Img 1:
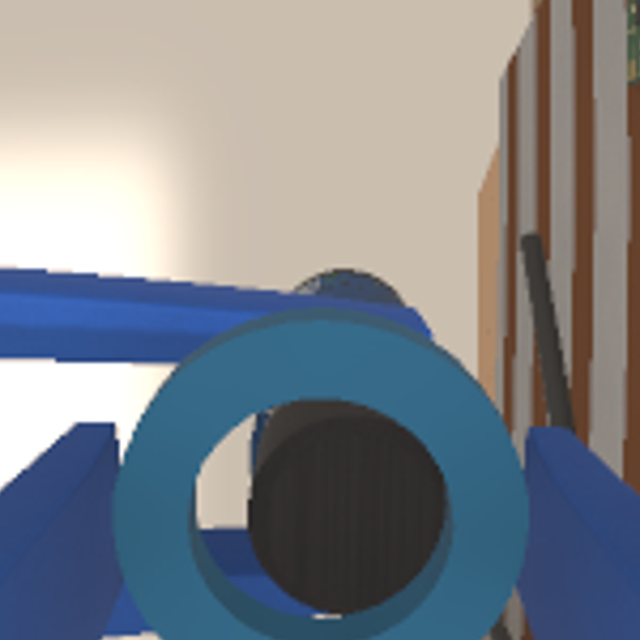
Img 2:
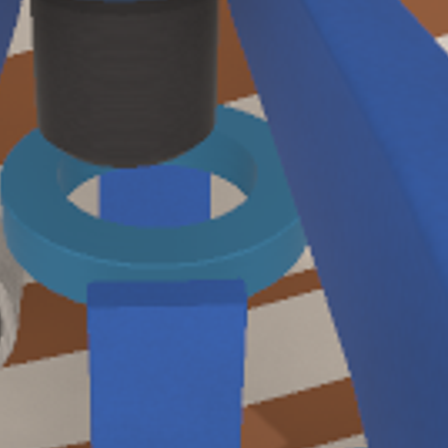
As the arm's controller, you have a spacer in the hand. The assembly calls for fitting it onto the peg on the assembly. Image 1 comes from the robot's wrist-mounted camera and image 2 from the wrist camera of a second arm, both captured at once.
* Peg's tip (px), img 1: (354, 525)
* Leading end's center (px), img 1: (321, 503)
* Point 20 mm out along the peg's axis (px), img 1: (358, 599)
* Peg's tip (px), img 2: (126, 129)
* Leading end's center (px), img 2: (157, 169)
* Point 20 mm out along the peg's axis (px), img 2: (128, 249)
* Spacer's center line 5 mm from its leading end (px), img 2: (157, 201)
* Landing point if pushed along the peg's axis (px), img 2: (157, 142)
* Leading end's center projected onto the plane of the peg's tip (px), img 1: (321, 490)
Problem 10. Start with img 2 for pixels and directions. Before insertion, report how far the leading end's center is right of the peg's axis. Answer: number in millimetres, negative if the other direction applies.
4.0
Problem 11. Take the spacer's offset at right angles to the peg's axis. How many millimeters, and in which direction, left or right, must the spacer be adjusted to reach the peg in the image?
4.0 mm, left
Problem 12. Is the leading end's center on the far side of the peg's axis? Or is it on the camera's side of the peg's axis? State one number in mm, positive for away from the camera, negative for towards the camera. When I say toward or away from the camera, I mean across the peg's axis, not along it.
-3.6
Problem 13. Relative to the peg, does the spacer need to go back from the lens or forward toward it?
Back from the lens, 3.6 mm.
